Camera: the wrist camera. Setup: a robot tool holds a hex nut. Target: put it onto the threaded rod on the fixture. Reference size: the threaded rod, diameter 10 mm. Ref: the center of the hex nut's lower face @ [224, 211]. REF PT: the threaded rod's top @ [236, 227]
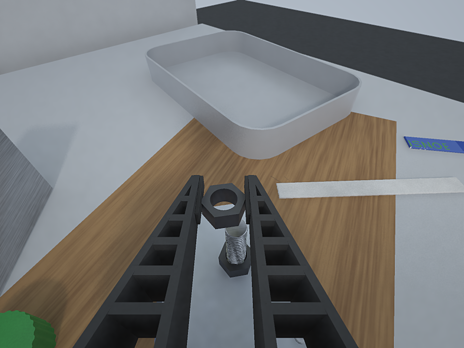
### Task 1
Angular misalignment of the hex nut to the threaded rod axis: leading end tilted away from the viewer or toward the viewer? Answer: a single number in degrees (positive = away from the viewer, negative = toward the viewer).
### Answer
-1.6
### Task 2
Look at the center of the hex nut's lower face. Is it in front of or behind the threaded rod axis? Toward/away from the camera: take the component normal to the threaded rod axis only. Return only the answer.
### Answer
Behind
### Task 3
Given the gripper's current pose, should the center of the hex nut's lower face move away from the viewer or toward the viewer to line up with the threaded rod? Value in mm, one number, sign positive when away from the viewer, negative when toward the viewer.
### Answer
-3
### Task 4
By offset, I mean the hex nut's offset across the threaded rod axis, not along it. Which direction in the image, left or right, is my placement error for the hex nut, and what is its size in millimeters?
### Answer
Left, 5 mm
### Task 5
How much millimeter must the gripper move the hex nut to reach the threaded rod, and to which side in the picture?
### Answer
5 mm to the right
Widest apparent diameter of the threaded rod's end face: 22 px
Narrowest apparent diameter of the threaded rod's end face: 19 px
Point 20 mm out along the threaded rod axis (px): [236, 198]
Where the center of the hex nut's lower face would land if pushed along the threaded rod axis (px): [224, 220]
